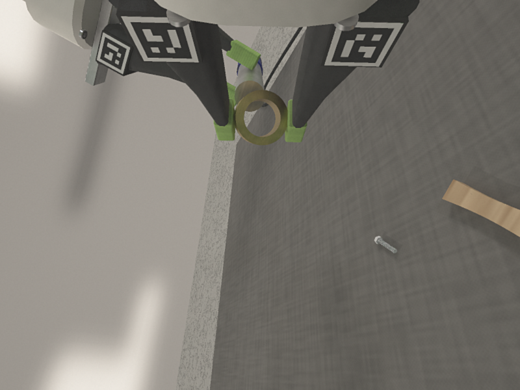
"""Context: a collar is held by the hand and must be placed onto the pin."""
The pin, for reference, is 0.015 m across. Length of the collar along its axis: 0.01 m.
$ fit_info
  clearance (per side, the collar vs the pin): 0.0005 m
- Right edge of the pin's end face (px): (265, 96)
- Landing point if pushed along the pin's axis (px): (258, 110)

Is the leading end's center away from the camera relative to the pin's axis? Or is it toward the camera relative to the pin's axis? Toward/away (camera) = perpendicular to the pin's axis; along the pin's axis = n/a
Away
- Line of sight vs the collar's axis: 9°
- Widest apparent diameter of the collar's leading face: 52 px
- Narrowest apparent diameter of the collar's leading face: 49 px
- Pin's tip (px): (249, 96)
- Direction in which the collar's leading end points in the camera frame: [-0.17, -0.20, 0.97]
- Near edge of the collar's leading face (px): (256, 92)

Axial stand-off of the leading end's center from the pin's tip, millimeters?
Unclear when looking along the axis: roughly 5 to 22 mm. A look from the side would settle it.
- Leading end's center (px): (258, 118)

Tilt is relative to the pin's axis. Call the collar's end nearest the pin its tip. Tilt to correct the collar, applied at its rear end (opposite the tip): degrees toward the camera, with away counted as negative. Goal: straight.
-20°

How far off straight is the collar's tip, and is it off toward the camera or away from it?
20°, away from the camera

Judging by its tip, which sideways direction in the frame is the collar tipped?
Left
